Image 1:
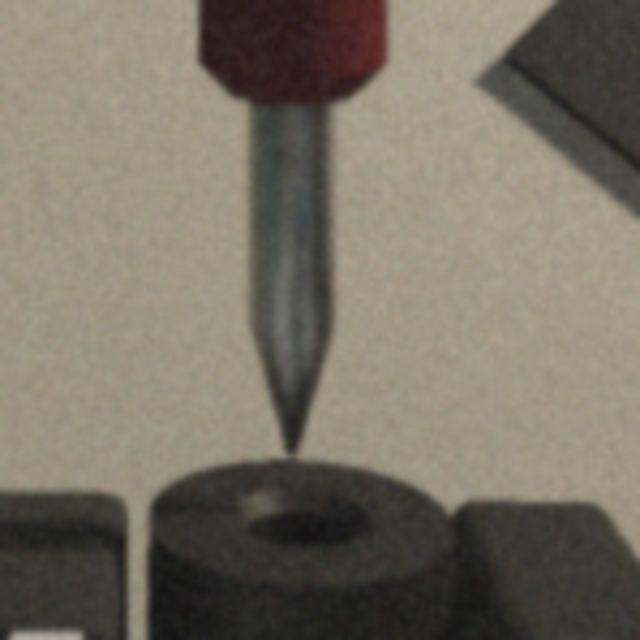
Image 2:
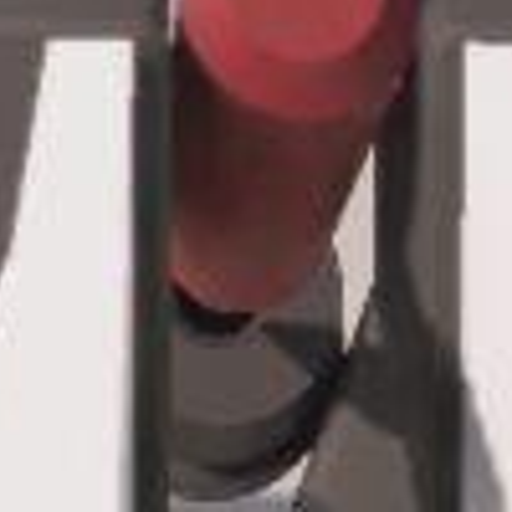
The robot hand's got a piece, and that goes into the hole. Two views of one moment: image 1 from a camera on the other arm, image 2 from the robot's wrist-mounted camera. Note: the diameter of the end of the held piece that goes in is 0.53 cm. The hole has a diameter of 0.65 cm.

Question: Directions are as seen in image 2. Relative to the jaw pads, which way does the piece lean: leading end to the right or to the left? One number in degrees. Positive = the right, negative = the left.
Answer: -2
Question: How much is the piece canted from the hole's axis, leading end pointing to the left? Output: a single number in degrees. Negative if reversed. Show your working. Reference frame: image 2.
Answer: Leading end at (219, 295)
50 mm back along its center line: (273, 94)
If it were straight, that would be at (257, 72)
The difference has a component of 15.1 px to the right
At about 18.91 px/mm, that's 15.1 / 18.91 = 0.8 mm
Its tail end leans asin(0.8 / 50) = 1° that way, so its leading end points to the left
Final answer: 1
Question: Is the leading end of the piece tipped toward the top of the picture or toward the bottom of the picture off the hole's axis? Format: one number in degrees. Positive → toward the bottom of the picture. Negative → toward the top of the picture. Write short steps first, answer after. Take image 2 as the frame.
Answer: Leading end at (219, 295)
50 mm back along its center line: (273, 94)
If it were straight, that would be at (257, 72)
The difference has a component of 22.0 px toward the bottom of the picture
At about 19.29 px/mm, that's 22.0 / 19.29 = 1.1 mm
Its tail end leans asin(1.1 / 50) = 1° that way, so its leading end points toward the top of the picture
Final answer: -1
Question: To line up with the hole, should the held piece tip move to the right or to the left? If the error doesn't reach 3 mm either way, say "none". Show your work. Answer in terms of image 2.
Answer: Leading end at (219, 295), hole at (218, 285)
Gap along the axis ≈ 3.4 mm
Pushed straight in, it lands at (218, 306)
Its miss has a component of 1.5 px to the left
Scale that way ≈ 13.72 px/mm
Offset = 1.5 / 13.72 = 0.1 mm
Final answer: none
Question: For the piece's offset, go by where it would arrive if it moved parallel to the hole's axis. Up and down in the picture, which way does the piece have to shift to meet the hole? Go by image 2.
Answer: Up
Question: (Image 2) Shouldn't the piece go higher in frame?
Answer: Yes
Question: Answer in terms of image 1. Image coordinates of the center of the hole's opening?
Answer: (300, 517)
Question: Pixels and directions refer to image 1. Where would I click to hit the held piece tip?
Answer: (292, 453)
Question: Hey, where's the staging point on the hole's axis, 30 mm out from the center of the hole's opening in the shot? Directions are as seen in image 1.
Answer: (313, 16)
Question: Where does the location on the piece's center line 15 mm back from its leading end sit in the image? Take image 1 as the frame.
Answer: (292, 206)
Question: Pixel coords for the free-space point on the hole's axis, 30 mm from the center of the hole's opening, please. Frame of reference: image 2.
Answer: (238, 169)
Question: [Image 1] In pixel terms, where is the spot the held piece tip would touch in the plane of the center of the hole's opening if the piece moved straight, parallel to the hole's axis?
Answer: (290, 508)
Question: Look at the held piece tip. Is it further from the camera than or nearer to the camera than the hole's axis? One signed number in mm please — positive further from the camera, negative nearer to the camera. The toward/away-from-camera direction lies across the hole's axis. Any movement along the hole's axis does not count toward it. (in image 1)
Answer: 1.3
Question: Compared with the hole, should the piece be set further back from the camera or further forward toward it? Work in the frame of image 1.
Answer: Further forward
